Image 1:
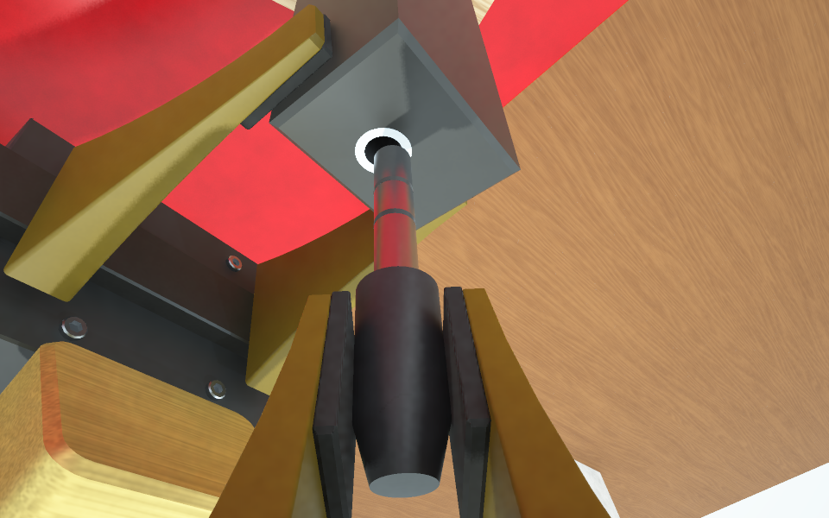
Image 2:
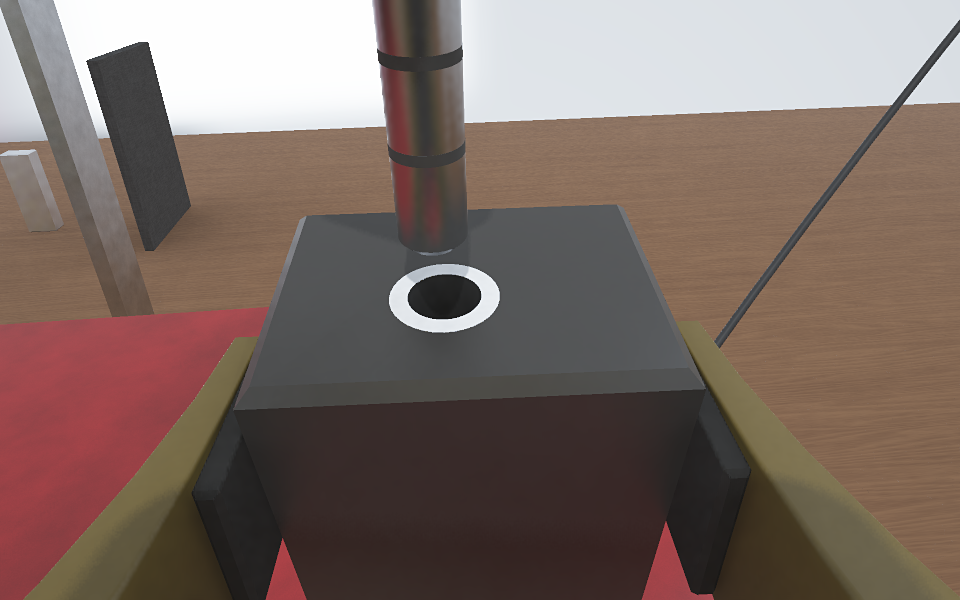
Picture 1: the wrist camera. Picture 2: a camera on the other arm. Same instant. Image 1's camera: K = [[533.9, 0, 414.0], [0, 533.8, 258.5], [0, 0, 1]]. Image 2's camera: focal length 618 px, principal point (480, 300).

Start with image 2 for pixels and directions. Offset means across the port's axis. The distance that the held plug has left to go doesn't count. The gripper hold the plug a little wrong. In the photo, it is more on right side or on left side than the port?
Left side
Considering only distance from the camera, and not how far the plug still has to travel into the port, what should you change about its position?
Move it closer to the camera
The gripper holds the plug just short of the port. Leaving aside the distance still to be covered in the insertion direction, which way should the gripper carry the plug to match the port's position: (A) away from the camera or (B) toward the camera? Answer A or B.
B
